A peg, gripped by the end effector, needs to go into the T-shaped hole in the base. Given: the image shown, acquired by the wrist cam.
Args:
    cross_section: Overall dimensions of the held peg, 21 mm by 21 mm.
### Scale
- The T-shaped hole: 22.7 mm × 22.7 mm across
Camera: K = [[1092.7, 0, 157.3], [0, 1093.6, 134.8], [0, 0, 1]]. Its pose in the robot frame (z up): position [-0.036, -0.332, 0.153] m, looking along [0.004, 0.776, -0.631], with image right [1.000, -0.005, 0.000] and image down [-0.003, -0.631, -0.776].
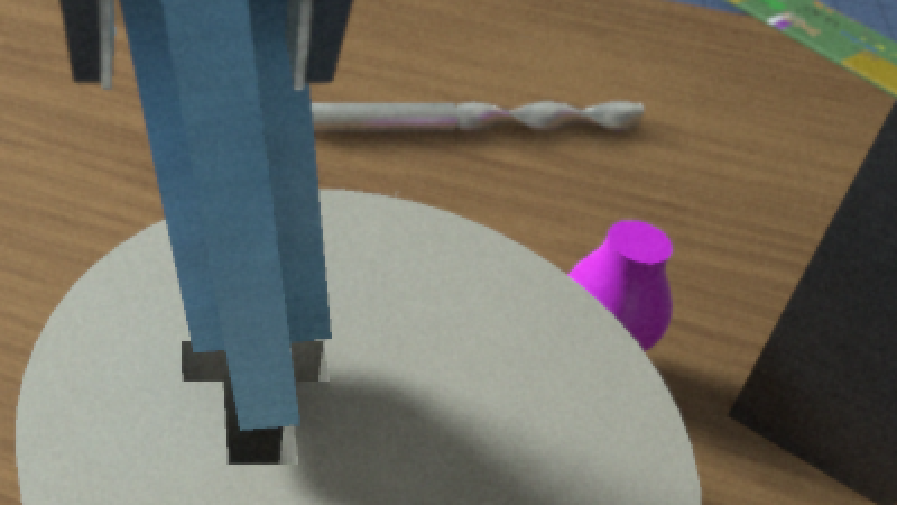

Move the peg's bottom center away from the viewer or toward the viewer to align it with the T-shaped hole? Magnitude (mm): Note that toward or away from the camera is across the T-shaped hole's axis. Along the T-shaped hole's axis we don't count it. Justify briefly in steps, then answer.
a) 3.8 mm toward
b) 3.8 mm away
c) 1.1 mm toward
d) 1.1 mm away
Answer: Bottom at [265, 372], T-shaped hole at [257, 399]
Gap along the axis ≈ 5.1 mm
Pushed straight in, it lands at [263, 394]
Its miss has a component of 5.9 px away from the viewer
Scale that way ≈ 5.35 px/mm
Offset = 5.9 / 5.35 = 1.1 mm
Final answer: c
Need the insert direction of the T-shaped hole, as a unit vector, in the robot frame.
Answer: [0.00, 0.00, -1.00]
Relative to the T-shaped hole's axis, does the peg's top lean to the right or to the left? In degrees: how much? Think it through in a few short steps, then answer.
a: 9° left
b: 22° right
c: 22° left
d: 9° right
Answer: Bottom at [265, 372]
50 mm back along its center line: [225, 111]
If it were straight, that would be at [290, 106]
The difference has a component of 64.2 px to the left
At about 8.34 px/mm, that's 64.2 / 8.34 = 7.7 mm
Its top leans asin(7.7 / 50) = 9° that way, so its bottom points to the right
Final answer: a
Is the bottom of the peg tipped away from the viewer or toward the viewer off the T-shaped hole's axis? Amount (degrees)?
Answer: away, 1°
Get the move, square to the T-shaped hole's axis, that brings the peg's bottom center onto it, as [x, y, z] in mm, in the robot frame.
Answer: [-0.9, -1.0, 0.0]
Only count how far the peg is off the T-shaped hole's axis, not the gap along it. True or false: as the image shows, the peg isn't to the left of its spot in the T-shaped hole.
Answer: True
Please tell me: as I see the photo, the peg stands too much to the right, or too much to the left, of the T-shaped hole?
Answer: Too much to the right
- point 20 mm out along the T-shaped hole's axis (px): [265, 310]
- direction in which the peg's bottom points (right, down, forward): [0.16, 0.77, 0.62]
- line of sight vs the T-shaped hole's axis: 38°
